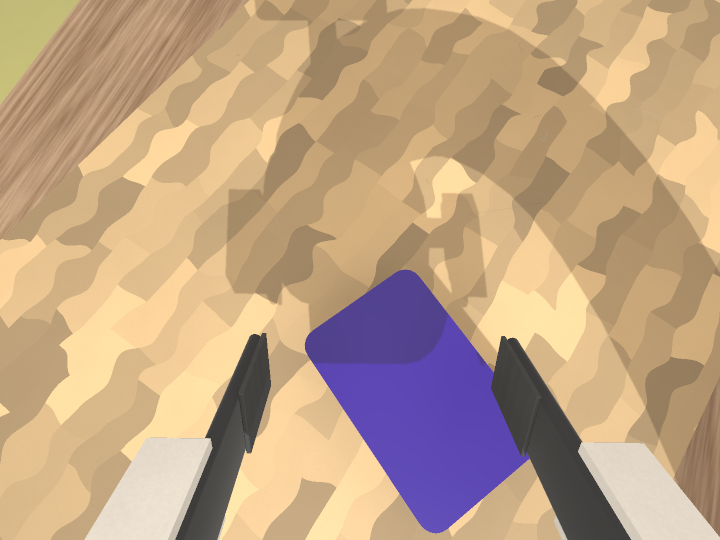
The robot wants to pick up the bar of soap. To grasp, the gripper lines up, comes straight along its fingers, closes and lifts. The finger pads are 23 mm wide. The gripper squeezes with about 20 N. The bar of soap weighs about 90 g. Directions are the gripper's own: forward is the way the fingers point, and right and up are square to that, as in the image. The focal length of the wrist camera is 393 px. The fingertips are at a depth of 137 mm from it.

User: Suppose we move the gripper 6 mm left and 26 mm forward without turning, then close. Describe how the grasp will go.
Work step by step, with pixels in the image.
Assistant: Open fingertips: (266, 320) and (460, 323)
Their height above the table: 20 mm
Way in: a finger hits the bar of soap at (467, 368).
Answer: A finger hits the bar of soap on the way in.

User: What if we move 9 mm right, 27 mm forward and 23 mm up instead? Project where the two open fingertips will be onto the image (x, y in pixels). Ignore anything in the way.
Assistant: (301, 267) and (505, 270)

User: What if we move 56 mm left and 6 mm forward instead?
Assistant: (117, 346) and (336, 349)

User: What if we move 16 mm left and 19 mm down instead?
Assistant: (229, 400) and (443, 403)
